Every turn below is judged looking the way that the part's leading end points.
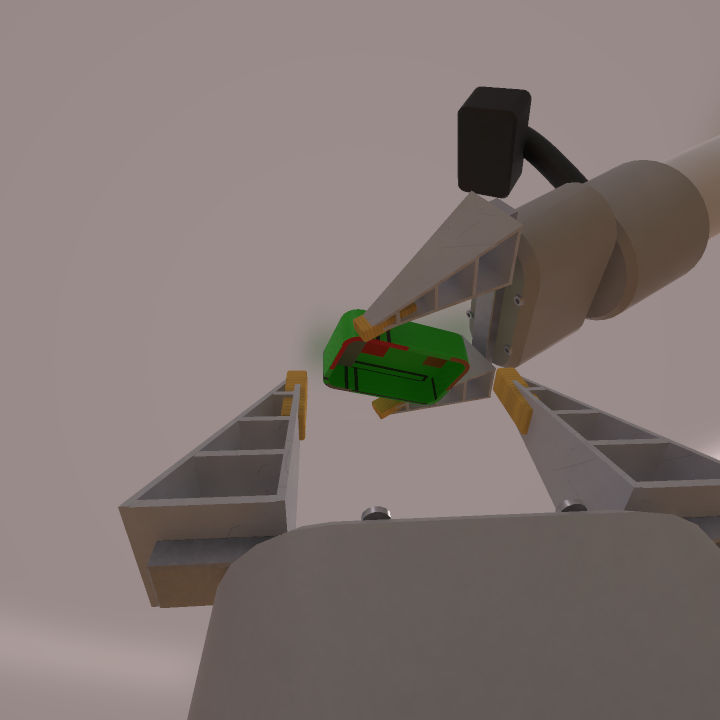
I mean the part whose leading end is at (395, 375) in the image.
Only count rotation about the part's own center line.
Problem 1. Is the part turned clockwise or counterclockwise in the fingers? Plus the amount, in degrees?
Counterclockwise, 29.9 degrees
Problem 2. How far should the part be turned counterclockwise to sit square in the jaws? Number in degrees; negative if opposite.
-29.9
